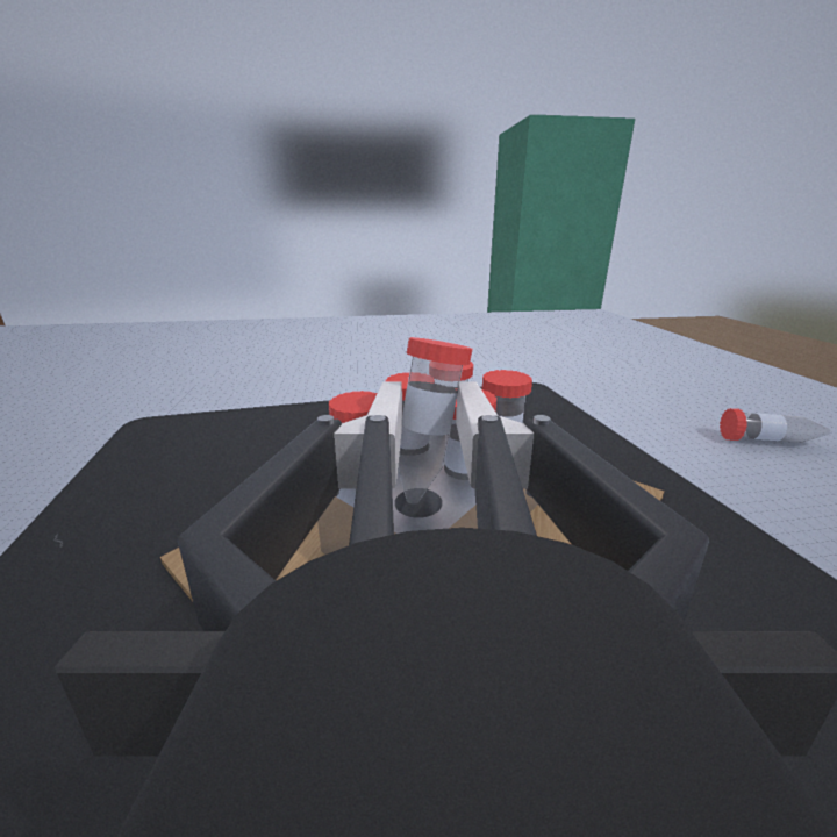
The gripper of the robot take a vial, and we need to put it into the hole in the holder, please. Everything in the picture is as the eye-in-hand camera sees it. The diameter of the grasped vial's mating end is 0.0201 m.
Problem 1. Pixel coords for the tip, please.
(412, 501)
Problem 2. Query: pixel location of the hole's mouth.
(418, 502)
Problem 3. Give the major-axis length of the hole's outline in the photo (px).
48
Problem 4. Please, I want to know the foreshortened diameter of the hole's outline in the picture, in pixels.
30
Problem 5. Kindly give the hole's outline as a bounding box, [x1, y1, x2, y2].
[394, 488, 442, 517]
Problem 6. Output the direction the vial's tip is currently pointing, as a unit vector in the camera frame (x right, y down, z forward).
[-0.17, 0.96, 0.23]
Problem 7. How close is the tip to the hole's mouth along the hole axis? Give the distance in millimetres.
2 mm
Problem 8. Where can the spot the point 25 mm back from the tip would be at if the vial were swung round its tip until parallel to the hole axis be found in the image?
(411, 449)
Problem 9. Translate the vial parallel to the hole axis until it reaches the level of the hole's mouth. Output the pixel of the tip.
(412, 504)
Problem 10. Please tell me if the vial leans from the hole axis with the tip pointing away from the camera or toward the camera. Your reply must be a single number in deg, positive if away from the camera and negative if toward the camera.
-10.6
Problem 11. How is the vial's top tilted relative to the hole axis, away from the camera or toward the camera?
away
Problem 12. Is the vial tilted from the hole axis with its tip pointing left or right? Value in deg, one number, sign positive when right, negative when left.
-9.7
